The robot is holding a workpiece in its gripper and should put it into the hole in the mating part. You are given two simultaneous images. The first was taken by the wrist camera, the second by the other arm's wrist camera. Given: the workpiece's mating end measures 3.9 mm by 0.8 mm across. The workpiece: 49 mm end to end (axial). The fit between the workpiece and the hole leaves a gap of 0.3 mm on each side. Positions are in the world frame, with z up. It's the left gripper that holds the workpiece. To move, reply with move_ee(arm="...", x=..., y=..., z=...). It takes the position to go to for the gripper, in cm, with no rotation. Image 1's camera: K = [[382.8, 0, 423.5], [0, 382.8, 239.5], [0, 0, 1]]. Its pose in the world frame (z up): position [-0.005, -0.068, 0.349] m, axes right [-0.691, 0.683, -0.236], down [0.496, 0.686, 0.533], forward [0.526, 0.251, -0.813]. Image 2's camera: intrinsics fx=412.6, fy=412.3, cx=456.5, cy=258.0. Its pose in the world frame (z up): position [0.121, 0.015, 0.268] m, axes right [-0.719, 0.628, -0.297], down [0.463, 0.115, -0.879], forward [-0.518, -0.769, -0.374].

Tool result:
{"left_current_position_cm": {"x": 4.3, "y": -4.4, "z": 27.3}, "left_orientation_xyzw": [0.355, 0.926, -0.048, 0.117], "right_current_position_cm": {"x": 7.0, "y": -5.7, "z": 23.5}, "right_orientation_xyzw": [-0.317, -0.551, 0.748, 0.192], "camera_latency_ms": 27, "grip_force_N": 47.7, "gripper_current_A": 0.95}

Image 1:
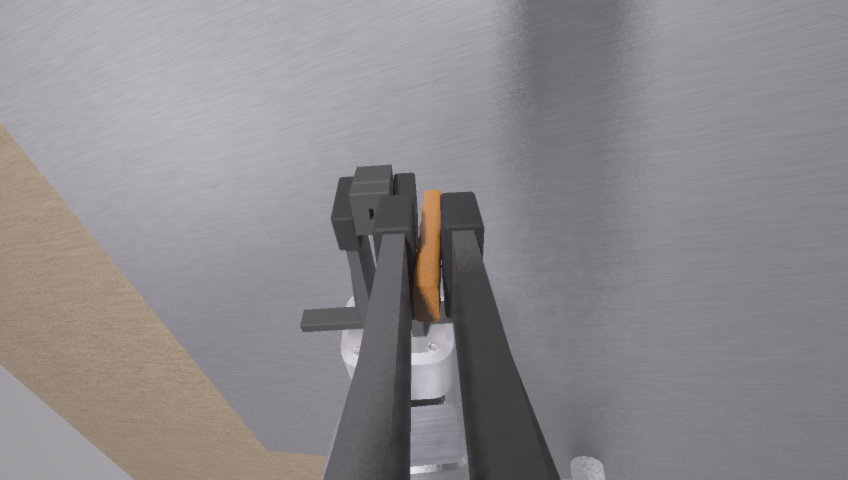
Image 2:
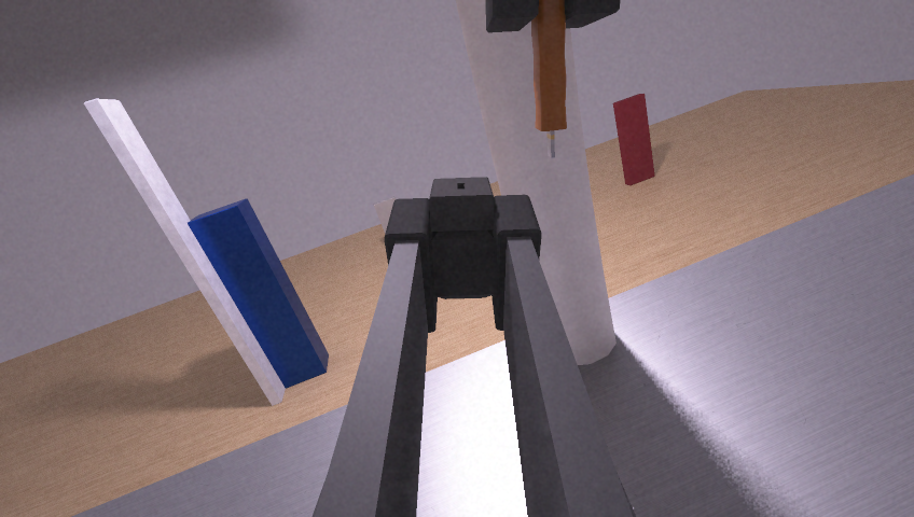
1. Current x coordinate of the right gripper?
7.0 cm
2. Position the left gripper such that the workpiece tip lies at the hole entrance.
move_ee(arm="left", x=6.3, y=-5.2, z=27.4)
